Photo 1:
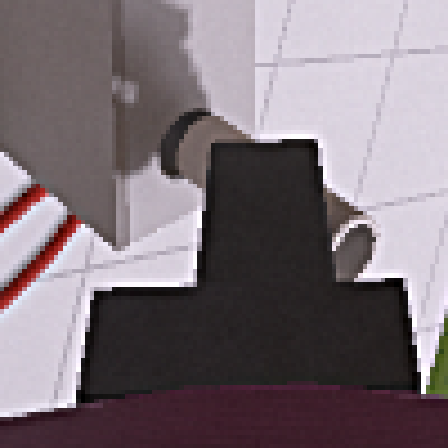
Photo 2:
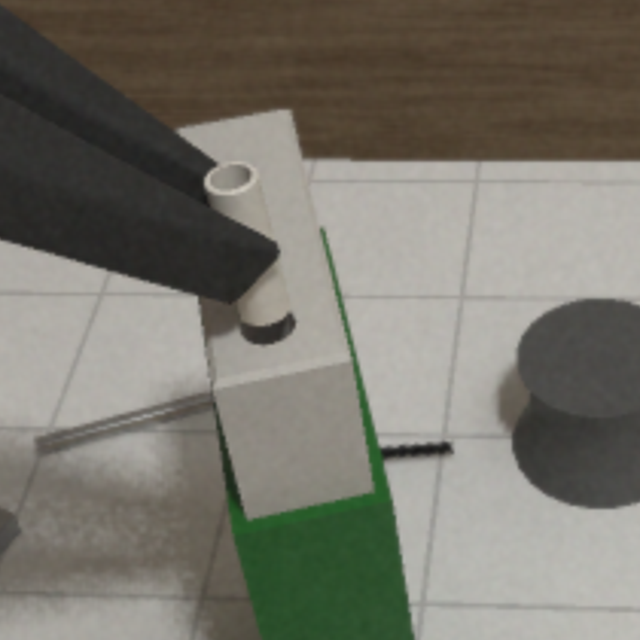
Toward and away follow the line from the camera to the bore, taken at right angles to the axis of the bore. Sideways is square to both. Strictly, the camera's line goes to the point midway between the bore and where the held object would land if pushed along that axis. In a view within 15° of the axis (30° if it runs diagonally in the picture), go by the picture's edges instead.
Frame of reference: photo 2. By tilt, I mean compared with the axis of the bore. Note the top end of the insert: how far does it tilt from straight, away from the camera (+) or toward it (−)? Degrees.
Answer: 2°
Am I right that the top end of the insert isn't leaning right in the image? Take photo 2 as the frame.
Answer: Yes
